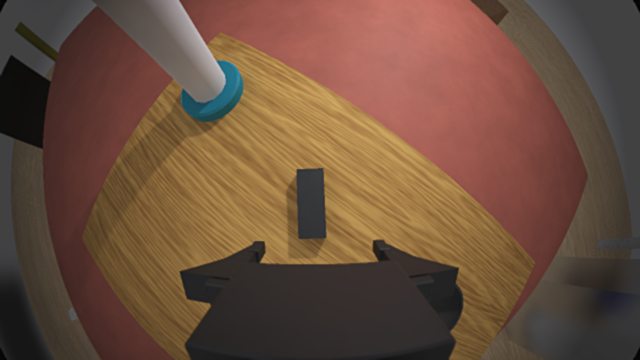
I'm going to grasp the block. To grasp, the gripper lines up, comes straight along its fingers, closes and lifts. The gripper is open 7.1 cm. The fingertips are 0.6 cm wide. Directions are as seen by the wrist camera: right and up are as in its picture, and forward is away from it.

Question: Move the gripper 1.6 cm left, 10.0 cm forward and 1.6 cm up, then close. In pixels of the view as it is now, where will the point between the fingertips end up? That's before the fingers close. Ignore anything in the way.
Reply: [304, 205]

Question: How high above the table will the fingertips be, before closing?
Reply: 0.4 cm

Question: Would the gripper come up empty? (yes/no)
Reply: no
